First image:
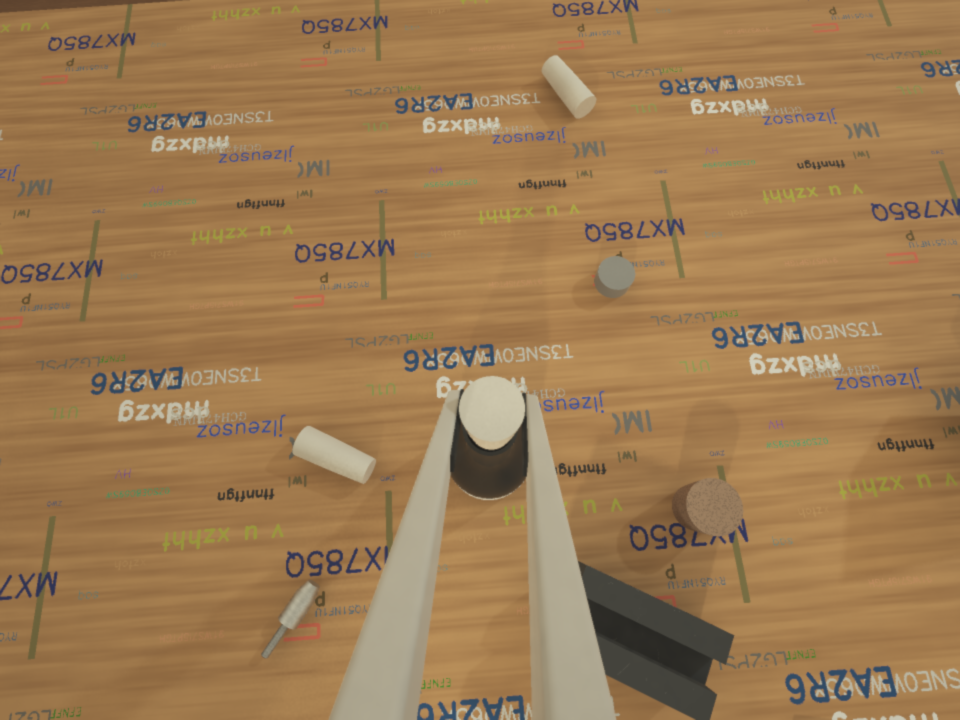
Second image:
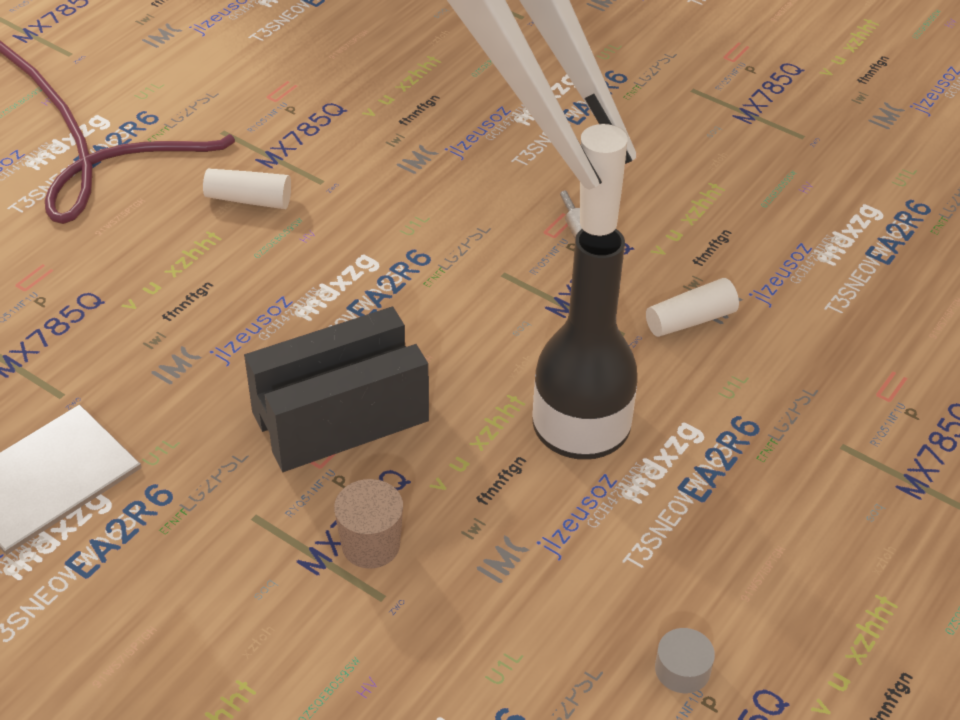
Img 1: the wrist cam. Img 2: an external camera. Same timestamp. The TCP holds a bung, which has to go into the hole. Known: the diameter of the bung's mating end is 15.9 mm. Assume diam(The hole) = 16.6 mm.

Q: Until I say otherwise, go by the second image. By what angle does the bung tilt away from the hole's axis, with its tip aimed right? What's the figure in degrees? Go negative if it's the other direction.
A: 1.5
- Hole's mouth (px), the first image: [490, 427]
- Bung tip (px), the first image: [491, 428]
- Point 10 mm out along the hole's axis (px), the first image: [490, 423]
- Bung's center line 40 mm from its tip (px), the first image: [492, 408]
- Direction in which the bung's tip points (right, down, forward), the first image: [0.02, 0.25, 0.97]
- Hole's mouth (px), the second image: [600, 240]
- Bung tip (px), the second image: [598, 223]
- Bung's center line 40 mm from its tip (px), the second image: [604, 139]
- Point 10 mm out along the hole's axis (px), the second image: [602, 221]
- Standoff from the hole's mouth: 0.0085 m
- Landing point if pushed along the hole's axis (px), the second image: [596, 239]
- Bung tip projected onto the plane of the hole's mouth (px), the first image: [490, 431]

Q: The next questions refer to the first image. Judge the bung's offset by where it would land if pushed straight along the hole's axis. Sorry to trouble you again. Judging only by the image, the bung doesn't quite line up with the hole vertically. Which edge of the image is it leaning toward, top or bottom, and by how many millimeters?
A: Bottom, 1.4 mm

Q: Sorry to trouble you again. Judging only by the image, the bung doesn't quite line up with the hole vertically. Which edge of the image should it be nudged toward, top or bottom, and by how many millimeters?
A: Top, 1.4 mm
